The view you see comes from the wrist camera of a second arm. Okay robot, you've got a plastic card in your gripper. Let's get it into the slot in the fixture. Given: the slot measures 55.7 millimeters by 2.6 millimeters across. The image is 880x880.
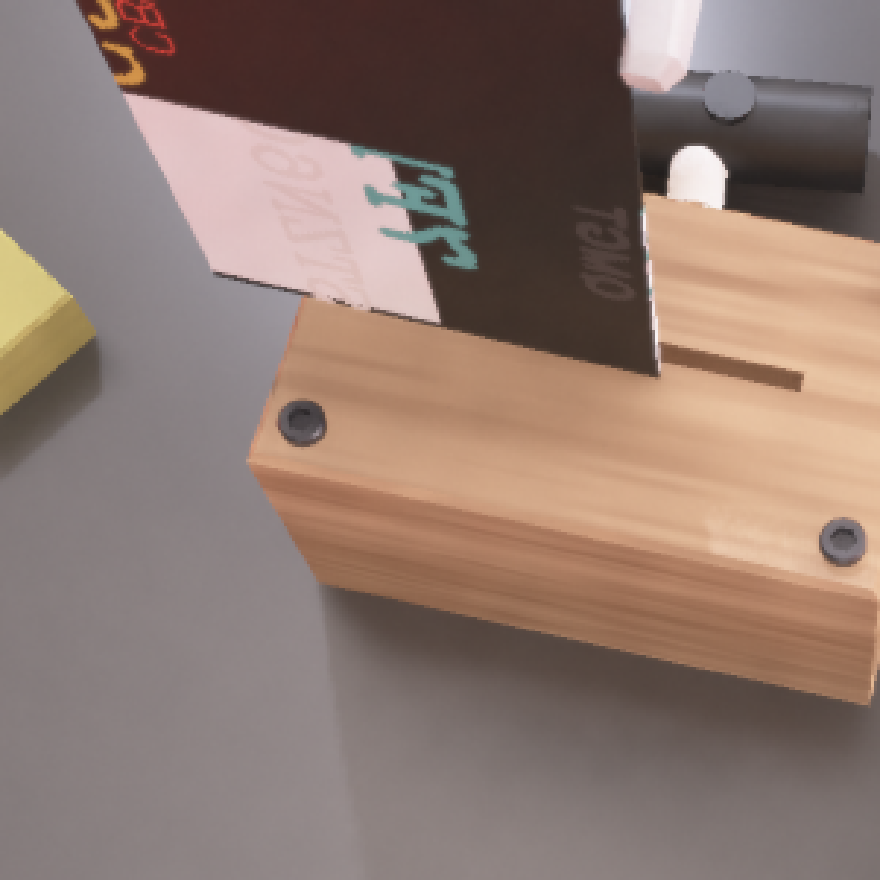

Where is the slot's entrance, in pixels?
[574, 333]
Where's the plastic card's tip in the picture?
[438, 324]
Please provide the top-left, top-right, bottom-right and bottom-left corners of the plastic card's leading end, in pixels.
[229, 272], [649, 370], [647, 377], [227, 279]
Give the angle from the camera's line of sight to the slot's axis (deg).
31°
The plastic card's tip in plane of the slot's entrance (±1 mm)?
Yes
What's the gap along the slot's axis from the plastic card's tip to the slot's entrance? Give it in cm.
0.1 cm
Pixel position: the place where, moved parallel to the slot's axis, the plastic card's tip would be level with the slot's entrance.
[439, 328]
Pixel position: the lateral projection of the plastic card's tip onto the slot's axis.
[573, 328]
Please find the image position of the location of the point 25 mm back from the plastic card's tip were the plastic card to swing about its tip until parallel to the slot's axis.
[396, 200]
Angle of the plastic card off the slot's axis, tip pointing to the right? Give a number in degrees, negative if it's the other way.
-1
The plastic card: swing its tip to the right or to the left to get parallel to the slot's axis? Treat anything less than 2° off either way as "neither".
neither
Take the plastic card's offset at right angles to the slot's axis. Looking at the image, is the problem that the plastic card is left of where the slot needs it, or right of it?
It's left of it.
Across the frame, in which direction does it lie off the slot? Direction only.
left
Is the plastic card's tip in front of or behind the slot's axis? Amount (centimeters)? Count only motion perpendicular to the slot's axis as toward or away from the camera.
Behind, 0.5 cm
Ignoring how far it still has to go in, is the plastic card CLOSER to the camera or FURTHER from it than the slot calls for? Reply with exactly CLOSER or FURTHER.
FURTHER
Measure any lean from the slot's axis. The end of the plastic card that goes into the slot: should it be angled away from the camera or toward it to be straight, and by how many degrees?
Toward the camera, 2°
